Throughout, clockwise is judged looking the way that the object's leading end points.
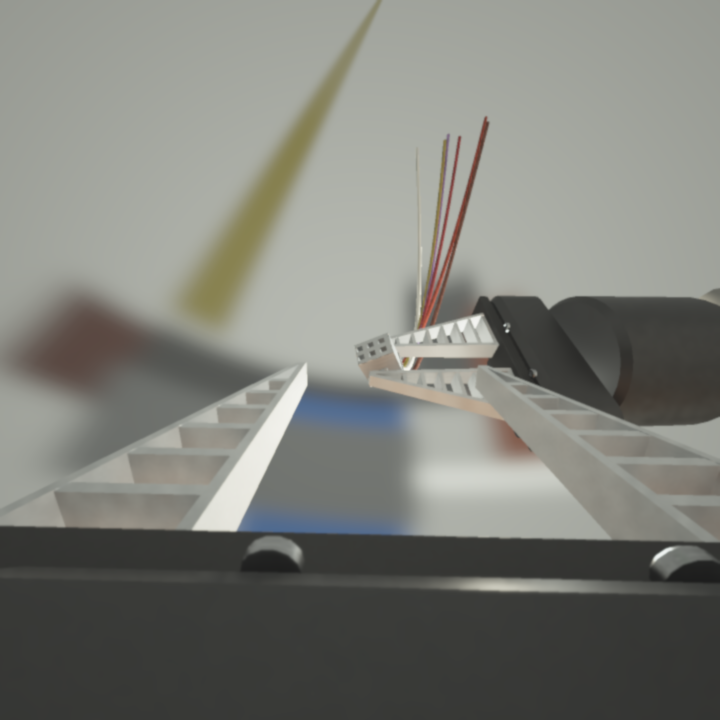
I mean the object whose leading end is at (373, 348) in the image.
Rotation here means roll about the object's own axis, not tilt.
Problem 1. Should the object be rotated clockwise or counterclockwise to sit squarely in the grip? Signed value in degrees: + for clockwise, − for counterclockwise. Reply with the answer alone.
-5
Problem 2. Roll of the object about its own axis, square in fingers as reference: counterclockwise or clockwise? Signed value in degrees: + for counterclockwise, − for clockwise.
-5
